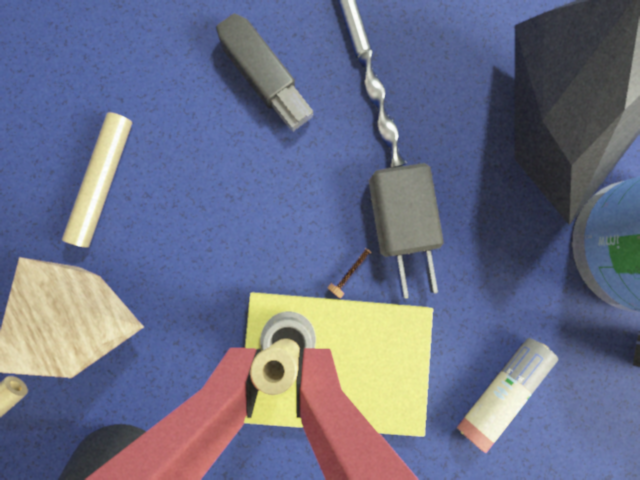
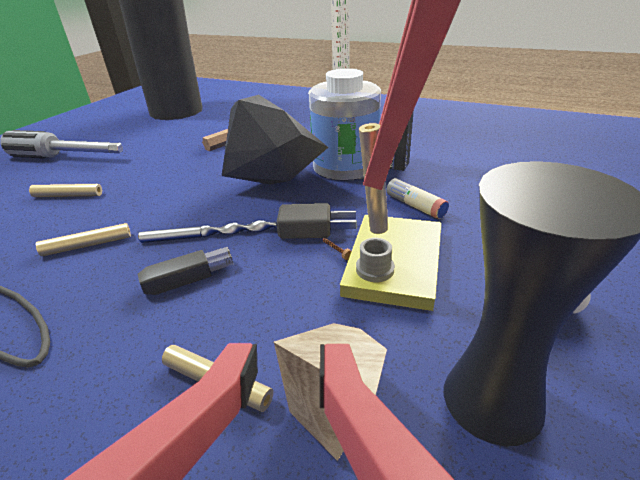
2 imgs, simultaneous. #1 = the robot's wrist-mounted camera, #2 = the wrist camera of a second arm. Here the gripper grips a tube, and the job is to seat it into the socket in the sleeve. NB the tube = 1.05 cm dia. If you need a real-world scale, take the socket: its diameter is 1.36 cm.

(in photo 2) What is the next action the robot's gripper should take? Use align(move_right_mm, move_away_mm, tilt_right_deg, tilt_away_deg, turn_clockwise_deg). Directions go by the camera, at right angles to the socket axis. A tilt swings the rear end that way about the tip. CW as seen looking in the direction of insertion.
align(-1.3, 0.2, 6, 0, 0)
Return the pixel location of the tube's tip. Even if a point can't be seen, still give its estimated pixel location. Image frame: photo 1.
(285, 354)
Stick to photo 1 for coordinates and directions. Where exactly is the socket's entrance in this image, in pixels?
(287, 345)
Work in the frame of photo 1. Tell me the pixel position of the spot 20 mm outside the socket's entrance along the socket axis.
(284, 354)
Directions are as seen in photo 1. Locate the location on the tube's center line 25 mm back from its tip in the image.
(281, 359)
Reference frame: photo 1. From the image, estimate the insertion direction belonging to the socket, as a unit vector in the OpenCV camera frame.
[-0.04, 0.07, 1.00]
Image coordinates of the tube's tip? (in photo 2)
(379, 228)
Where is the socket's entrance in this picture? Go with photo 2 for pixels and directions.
(376, 246)
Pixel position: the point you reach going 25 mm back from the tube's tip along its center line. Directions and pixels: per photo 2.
(375, 188)
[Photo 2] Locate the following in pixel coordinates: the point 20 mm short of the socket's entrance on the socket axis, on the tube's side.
(377, 216)
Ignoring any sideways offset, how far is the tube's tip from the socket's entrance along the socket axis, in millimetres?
12.2 mm
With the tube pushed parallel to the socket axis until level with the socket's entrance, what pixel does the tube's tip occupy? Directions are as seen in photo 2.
(378, 246)
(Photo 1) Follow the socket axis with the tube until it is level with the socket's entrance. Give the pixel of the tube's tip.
(286, 348)
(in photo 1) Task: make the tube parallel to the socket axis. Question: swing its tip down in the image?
No
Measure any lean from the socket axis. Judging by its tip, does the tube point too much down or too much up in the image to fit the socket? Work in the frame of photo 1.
down
